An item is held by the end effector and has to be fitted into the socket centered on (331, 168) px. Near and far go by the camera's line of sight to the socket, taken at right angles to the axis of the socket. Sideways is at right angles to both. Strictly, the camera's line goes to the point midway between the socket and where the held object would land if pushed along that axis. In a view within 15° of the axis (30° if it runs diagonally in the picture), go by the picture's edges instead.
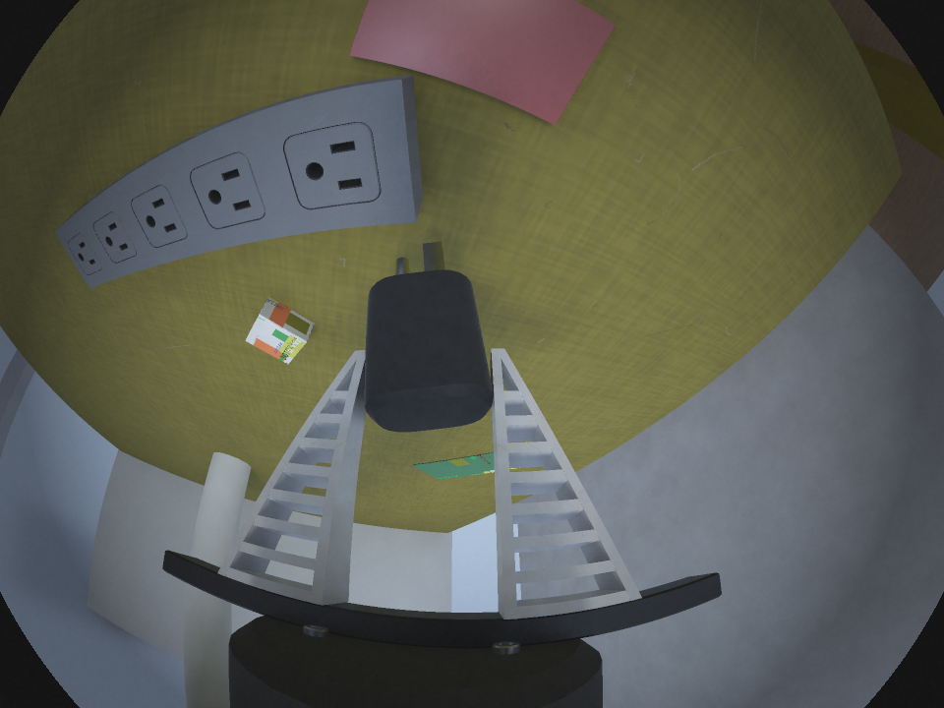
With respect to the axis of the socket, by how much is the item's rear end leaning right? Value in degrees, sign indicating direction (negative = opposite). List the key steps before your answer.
Tip at [419, 259]
50 mm back along its center line: [428, 390]
If it were straight, that would be at [398, 380]
The difference has a component of 33.9 px right
At about 3.81 px/mm, that's 33.9 / 3.81 = 8.9 mm
Its rear end leans asin(8.9 / 50) = 10° that way, so its tip points left
Answer: 10
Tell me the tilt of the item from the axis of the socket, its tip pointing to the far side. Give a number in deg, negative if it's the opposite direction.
-2
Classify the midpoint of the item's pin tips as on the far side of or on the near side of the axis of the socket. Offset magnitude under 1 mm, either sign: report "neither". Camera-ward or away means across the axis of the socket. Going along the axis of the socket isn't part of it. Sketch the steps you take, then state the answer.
Tip at [419, 259], socket at [331, 168]
Gap along the axis ≈ 3.5 mm
Pushed straight in, it lands at [420, 253]
Its miss has a component of 43.4 px to the far side
Scale that way ≈ 2.61 px/mm
Offset = 43.4 / 2.61 = 16.6 mm
Answer: far side
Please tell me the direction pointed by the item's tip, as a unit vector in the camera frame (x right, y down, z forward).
[-0.14, -0.85, 0.51]
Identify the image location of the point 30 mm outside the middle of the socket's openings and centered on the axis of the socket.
[291, 212]
